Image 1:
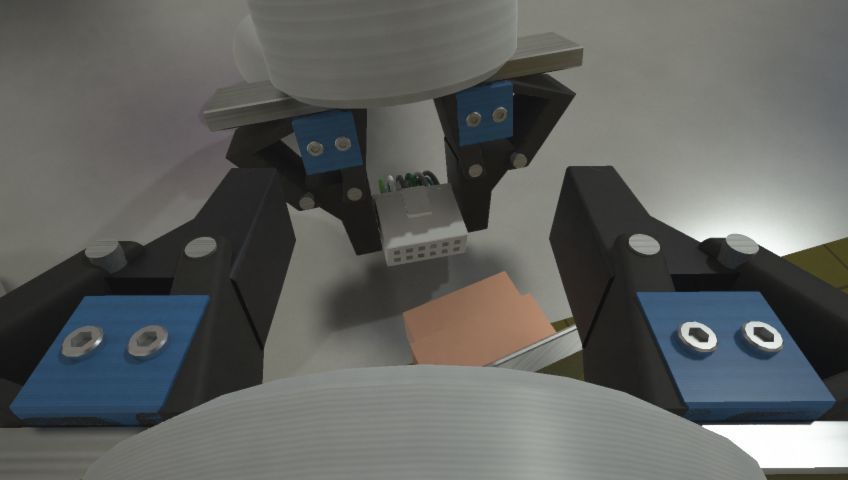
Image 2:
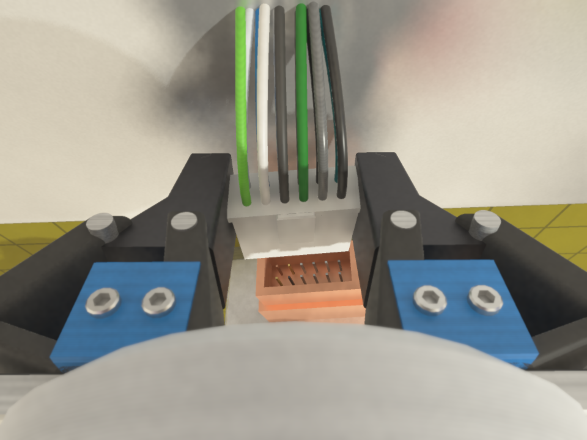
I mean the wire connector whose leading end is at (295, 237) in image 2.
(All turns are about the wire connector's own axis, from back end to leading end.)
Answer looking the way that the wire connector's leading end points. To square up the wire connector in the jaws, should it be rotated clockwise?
yes

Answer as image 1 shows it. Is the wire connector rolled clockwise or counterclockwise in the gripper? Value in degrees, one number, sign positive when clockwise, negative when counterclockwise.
4

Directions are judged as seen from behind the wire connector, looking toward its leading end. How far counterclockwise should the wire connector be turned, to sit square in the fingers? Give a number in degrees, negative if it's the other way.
-4
